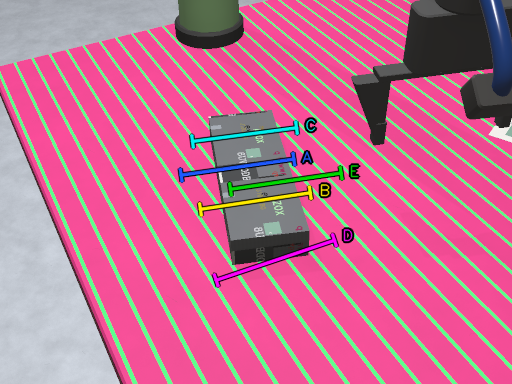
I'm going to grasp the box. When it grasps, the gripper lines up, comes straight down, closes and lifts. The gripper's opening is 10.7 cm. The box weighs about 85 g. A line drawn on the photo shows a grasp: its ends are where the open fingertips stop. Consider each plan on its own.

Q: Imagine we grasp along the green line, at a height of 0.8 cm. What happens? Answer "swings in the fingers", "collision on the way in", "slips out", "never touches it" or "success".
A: collision on the way in

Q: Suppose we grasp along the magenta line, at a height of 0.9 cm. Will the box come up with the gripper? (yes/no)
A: no

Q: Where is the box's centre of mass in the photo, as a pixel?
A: (254, 179)
